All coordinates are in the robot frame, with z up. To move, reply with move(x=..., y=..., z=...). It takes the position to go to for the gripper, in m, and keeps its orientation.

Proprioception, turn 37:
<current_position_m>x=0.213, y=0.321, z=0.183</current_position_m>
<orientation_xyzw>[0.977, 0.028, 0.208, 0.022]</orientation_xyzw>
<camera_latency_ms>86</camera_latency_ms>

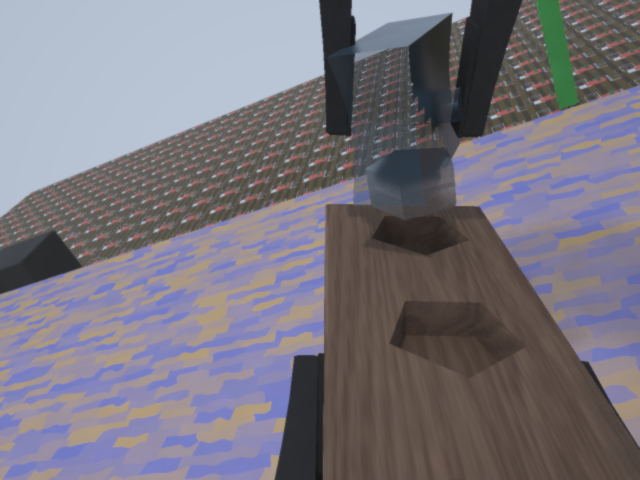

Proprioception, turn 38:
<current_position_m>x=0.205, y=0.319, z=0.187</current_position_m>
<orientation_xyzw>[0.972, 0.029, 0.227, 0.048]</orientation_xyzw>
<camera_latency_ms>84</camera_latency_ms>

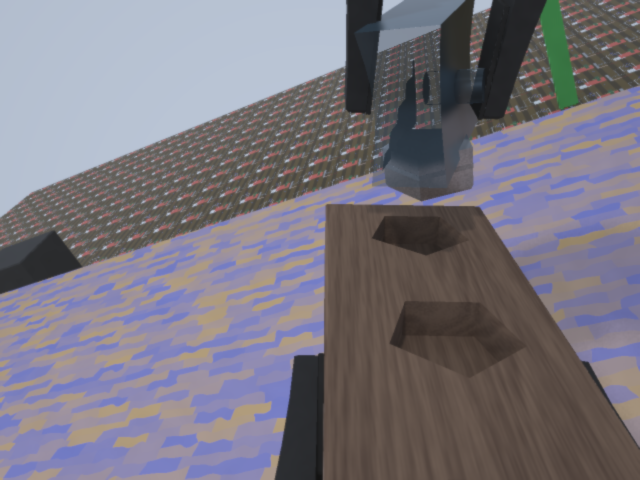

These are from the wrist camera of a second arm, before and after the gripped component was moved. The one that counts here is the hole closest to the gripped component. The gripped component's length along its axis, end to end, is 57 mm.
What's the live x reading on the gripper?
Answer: 0.205 m
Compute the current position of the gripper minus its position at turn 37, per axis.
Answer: x=-0.008, y=-0.002, z=0.004
